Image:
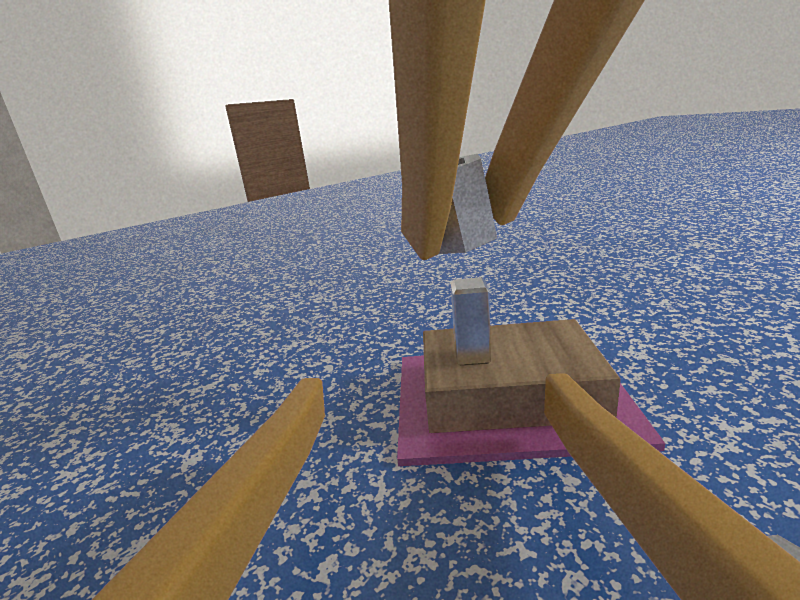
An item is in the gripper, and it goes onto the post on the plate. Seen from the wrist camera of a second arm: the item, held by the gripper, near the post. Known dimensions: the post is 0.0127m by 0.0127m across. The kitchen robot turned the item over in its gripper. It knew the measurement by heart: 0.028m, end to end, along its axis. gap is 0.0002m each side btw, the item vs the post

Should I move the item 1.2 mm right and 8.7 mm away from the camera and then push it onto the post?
Not yet. That move goes the wrong way. Swing the item's rear end 10 deg right, pivoting on its lower end. Roll it 3 deg counterclockwise, as seen from its rear end. Move the item 1.2 mm right and 8.7 mm toward the camera. Then push it straight on.
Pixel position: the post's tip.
(469, 283)
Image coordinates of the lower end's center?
(463, 241)
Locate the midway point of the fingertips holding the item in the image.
(459, 224)
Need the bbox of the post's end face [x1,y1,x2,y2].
[453, 276, 486, 290]
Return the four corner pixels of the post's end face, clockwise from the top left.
(453, 279), (481, 276), (486, 287), (455, 290)
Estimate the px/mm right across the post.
2.8
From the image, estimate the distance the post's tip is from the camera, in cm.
16.3 cm
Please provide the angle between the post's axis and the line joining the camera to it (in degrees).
69 deg
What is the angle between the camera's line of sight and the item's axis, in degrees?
72 deg
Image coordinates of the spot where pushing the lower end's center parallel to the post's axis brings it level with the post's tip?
(465, 275)
